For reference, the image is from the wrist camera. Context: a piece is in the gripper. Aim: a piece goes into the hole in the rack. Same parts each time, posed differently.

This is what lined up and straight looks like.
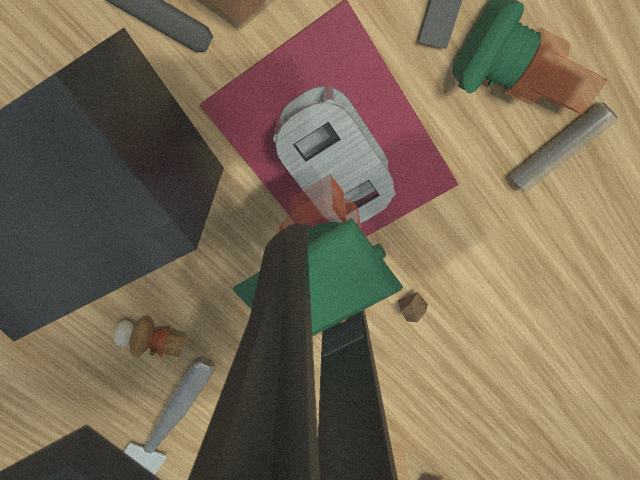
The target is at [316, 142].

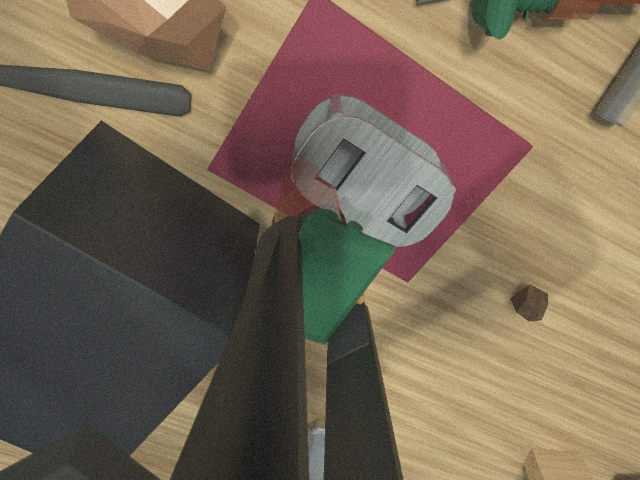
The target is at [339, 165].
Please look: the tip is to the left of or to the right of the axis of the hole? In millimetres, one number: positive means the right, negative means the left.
-16.6
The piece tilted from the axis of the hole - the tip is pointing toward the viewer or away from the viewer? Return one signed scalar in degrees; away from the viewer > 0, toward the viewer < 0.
-5
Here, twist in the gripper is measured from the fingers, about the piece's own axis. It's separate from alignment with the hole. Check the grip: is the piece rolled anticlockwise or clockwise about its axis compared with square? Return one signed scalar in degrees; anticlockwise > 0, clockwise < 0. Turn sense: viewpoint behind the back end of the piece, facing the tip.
27
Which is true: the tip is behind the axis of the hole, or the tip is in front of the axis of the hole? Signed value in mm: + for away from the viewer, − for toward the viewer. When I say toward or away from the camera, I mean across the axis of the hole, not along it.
2.2
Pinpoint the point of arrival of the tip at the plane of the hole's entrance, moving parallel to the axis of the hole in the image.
[297, 171]

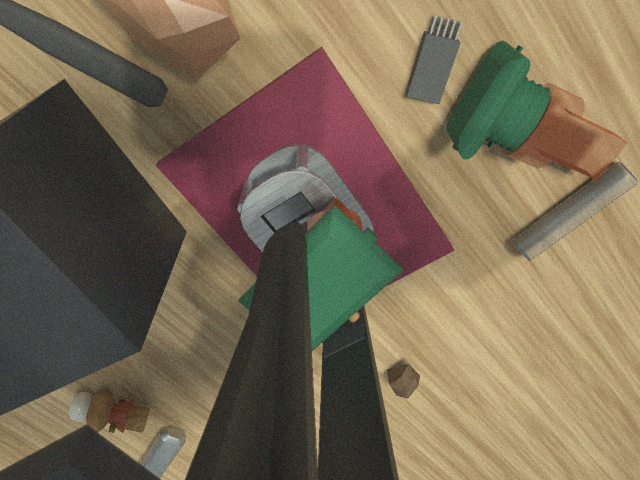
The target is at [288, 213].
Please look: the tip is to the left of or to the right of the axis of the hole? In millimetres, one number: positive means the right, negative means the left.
16.0
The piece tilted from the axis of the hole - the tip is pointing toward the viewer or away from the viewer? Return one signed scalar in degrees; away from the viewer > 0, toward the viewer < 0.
11
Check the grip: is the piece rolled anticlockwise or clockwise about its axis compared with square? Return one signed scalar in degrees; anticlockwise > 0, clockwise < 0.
12
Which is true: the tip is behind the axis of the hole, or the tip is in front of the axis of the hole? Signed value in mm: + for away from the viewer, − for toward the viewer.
0.1
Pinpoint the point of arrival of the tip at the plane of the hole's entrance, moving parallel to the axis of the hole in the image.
[327, 214]

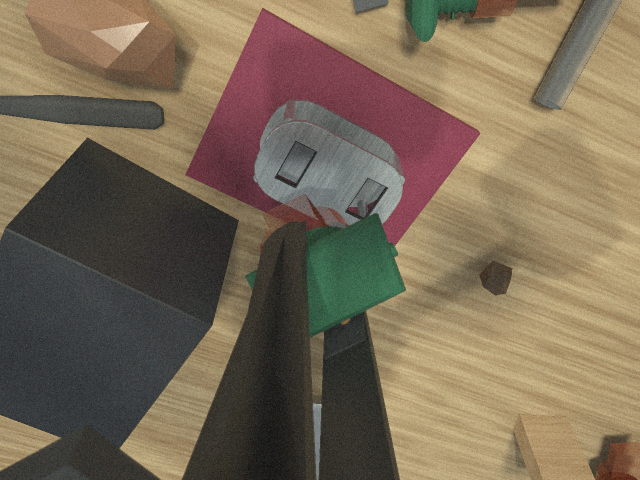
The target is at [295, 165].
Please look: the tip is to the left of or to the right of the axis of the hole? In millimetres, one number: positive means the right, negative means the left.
-1.1
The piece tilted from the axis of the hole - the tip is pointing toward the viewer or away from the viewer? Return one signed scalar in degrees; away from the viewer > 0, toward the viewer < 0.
12
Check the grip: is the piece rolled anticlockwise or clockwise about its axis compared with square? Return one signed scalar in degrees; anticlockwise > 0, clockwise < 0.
-14
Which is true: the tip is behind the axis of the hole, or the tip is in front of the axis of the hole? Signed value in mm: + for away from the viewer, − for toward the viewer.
6.1
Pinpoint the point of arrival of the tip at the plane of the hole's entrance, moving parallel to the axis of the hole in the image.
[291, 177]

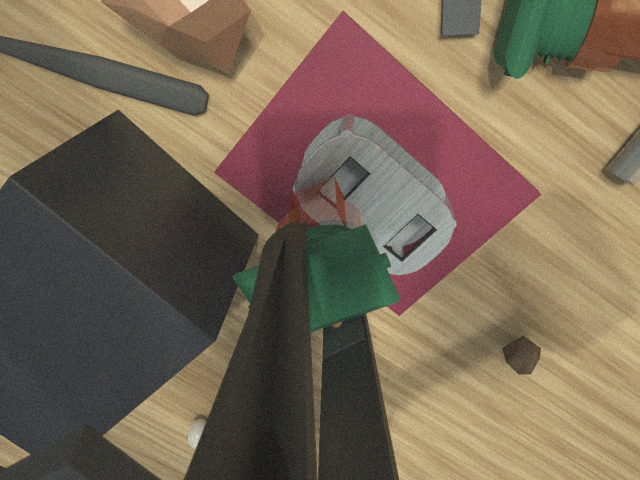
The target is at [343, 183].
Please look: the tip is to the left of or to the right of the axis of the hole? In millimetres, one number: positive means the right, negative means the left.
-9.1
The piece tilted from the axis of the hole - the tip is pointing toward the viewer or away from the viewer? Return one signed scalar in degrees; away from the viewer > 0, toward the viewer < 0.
-3
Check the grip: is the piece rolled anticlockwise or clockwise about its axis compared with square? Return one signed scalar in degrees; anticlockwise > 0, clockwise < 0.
-10
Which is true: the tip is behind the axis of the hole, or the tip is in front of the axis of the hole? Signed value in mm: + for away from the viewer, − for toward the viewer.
4.9
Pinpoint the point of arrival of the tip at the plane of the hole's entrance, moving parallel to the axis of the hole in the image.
[317, 190]

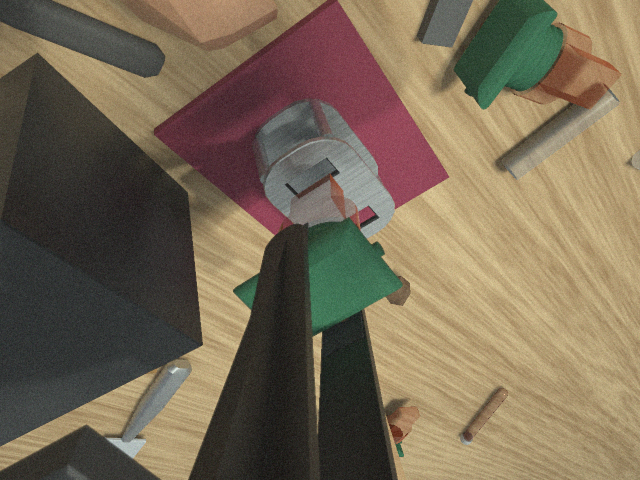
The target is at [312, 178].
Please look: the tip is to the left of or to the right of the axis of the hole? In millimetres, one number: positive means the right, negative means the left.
-0.1
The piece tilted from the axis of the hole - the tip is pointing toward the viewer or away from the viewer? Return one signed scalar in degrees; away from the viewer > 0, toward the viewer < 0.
19
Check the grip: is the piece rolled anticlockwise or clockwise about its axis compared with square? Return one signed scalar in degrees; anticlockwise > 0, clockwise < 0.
2
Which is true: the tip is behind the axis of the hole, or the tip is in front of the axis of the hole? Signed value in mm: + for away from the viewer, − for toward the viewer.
0.1
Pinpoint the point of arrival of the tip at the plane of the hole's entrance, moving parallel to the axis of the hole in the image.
[312, 179]

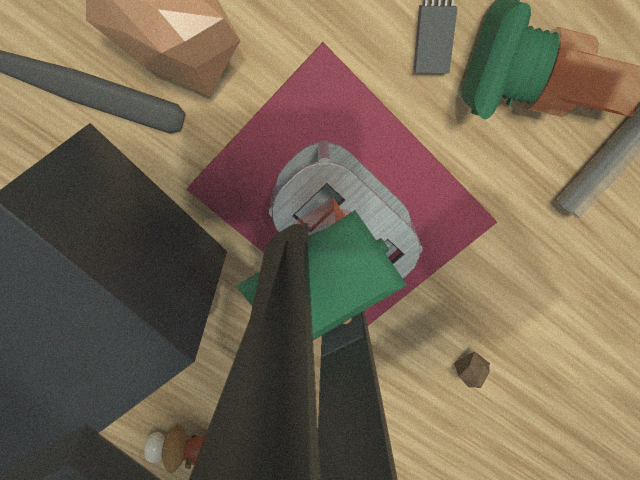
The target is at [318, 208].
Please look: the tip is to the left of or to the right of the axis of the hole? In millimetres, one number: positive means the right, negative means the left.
0.3
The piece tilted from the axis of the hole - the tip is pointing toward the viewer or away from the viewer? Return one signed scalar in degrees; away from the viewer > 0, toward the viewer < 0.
6
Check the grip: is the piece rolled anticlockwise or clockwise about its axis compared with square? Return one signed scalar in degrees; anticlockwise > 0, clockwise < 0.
0
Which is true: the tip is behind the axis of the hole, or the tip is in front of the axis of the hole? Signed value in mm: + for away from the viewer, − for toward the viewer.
1.7
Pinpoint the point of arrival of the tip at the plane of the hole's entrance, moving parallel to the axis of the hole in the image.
[319, 211]

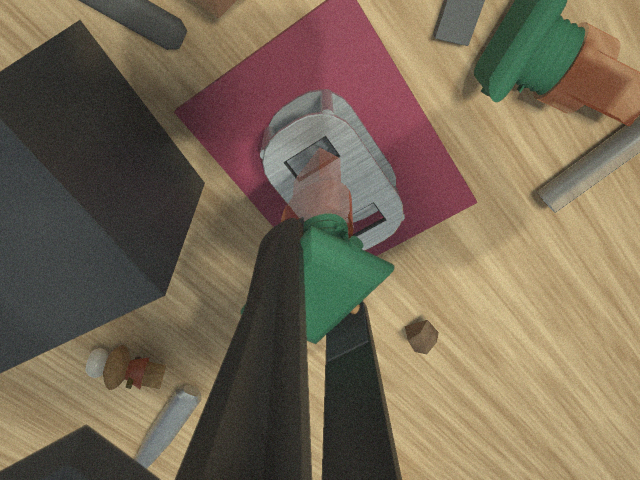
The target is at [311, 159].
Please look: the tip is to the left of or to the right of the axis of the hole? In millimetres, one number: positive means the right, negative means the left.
1.8
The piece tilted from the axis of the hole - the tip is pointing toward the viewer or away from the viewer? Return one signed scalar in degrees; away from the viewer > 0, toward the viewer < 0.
-9
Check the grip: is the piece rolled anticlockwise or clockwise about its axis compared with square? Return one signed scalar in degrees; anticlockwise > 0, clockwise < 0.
23
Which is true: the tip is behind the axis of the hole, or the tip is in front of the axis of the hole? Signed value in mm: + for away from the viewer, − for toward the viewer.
-1.4
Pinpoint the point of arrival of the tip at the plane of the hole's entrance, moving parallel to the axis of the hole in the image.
[316, 156]
